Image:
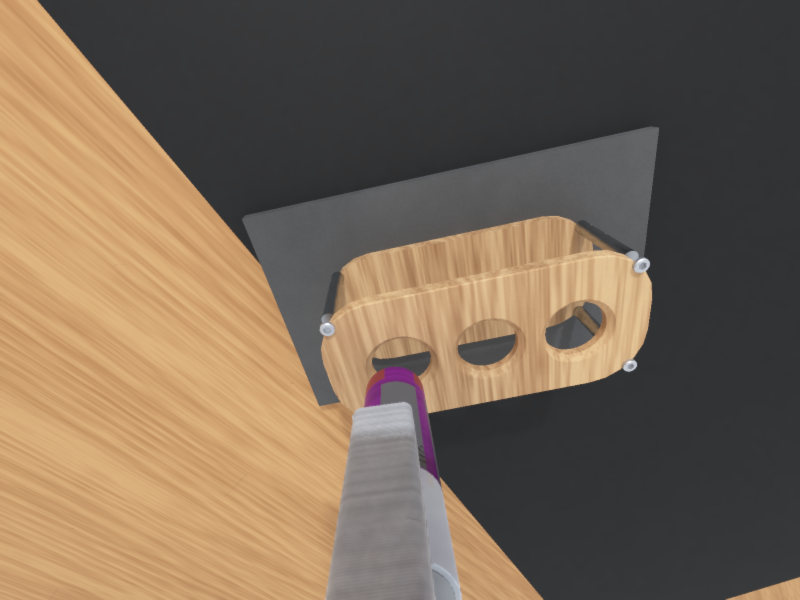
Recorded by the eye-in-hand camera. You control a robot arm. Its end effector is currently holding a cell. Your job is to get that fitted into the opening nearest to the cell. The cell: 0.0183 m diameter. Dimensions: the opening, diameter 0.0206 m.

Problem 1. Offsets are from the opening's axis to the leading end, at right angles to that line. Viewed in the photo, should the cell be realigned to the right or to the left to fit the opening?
Right

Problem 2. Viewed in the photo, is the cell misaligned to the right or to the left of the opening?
Left

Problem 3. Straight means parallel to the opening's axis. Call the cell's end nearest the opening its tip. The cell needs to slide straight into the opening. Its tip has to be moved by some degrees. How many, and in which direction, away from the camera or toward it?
13 degrees, toward the camera.

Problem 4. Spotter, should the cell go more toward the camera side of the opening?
Yes

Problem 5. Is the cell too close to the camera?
No.
